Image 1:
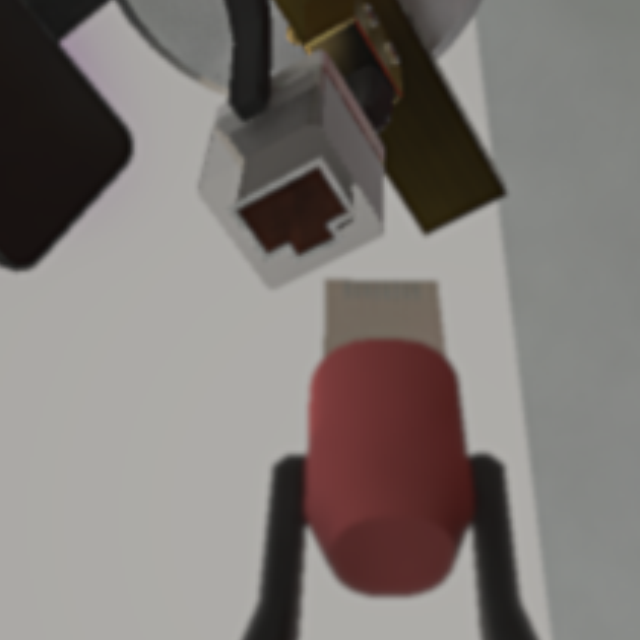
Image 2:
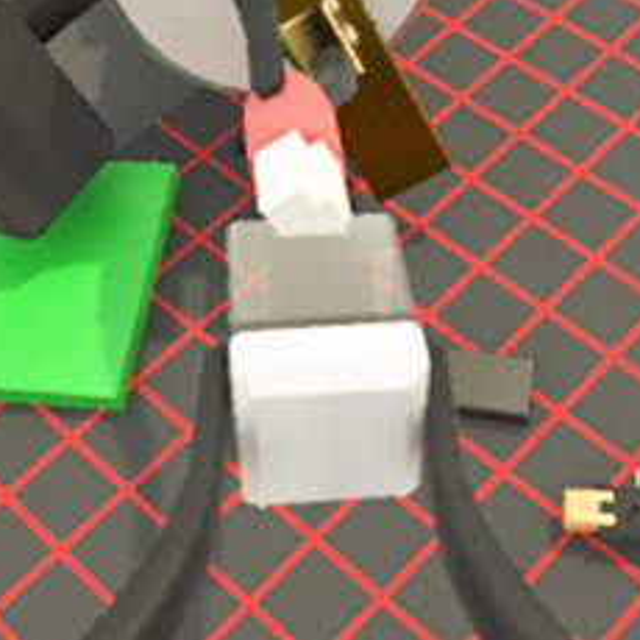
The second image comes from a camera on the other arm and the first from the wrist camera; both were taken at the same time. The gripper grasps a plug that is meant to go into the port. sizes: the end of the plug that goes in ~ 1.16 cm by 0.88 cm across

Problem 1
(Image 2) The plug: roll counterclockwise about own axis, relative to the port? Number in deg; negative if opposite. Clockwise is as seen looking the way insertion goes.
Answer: -31

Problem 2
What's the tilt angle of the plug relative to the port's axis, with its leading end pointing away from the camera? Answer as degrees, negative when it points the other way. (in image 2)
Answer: -2

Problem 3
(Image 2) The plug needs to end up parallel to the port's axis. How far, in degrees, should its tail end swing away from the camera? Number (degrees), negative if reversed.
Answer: -2

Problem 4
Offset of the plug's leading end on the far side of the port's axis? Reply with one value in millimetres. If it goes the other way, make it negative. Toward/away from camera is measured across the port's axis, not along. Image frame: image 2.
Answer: 12
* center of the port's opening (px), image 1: (292, 211)
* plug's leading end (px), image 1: (380, 306)
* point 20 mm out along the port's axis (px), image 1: (282, 298)
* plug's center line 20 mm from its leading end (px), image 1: (386, 423)
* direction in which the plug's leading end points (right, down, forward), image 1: [-0.04, -0.67, 0.74]
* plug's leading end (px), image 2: (305, 229)
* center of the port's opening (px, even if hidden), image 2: (311, 288)
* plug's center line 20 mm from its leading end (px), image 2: (295, 155)
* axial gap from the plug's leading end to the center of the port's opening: 29 mm
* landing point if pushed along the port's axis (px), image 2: (325, 370)
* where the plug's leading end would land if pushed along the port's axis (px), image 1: (380, 177)

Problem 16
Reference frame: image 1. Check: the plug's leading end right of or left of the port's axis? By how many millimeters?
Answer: 11 mm right

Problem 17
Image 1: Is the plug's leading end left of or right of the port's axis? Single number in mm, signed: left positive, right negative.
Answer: -11
